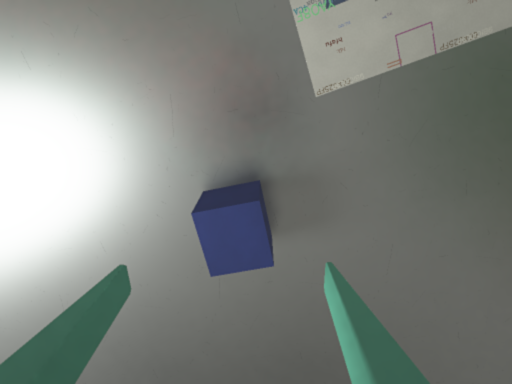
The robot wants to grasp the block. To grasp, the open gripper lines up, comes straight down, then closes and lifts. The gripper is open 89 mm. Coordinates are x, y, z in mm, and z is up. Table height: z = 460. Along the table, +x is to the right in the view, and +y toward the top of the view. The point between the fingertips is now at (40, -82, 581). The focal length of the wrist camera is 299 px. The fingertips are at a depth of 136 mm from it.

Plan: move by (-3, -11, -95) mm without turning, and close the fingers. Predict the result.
It's held firmly, and lifts cleanly.
